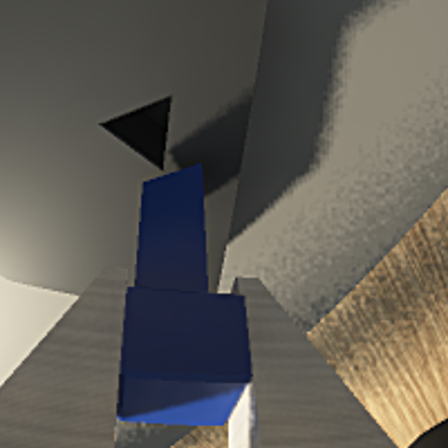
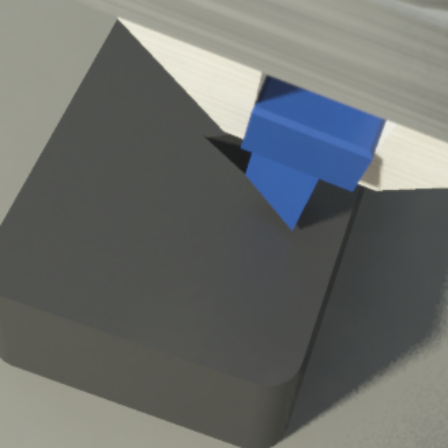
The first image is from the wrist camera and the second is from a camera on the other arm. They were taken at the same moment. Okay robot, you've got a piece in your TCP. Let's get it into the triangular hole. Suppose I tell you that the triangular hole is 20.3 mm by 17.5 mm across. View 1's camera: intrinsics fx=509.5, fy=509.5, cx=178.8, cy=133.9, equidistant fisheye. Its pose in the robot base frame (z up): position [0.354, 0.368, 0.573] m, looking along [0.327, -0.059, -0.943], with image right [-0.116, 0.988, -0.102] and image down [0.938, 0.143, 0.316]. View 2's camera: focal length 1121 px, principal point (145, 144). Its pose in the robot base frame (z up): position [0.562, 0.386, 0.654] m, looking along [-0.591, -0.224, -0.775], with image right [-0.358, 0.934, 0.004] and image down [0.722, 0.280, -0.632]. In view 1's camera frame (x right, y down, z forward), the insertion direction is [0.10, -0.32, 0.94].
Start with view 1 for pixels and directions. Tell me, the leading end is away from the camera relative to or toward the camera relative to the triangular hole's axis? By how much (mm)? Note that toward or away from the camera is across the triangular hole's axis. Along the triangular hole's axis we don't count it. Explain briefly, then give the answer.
View 1: leading end at (179, 182), triangular hole at (144, 130)
View 2: leading end at (284, 191), triangular hole at (252, 150)
Let g be the gap along the axis, d the offset away from view 1's camera, and s the offset to the right in view 1
s ≈ 13.1 mm
In view 1 it looks 7.8 mm out along the axis: 0.35 g + 0.93 d - 0.13 s = 7.8
In view 2 it looks -8.4 mm out along the axis: 0.63 g - 0.7 d - 0.33 s = -8.4
Solving: g = 3.4 mm, d = 8.9 mm
Answer: away, 8.9 mm
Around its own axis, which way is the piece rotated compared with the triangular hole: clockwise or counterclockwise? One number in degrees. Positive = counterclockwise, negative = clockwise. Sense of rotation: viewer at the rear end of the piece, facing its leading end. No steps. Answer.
-1
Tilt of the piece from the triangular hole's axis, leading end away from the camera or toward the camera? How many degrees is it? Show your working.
Leading end at (179, 182)
50 mm back along its center line: (179, 352)
If it were straight, that would be at (149, 297)
The difference has a component of 51.1 px away from the camera
At about 4.1 px/mm, that's 51.1 / 4.1 = 12.5 mm
Its rear end leans asin(12.5 / 50) = 14° that way, so its leading end points toward the camera
Answer: toward, 14°
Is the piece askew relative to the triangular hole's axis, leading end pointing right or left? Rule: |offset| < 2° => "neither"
left
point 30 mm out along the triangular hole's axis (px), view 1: (121, 175)
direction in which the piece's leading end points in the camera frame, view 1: [0.00, -0.59, 0.81]
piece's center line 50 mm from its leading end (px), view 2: (322, 105)
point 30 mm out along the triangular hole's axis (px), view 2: (263, 62)
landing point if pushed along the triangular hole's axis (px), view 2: (282, 200)
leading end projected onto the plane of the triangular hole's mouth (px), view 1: (180, 177)
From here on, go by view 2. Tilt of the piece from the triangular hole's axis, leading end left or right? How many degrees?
left, 4°
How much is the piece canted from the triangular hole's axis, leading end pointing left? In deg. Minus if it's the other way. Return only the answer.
4
